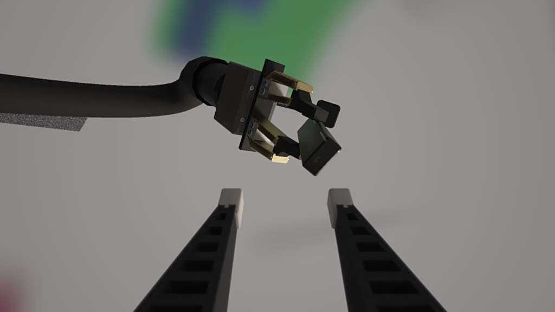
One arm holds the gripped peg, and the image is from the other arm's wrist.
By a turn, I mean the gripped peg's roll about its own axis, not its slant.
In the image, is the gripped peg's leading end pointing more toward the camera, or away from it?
Toward
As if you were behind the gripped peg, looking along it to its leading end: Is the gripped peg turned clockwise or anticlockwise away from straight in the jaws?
Anticlockwise
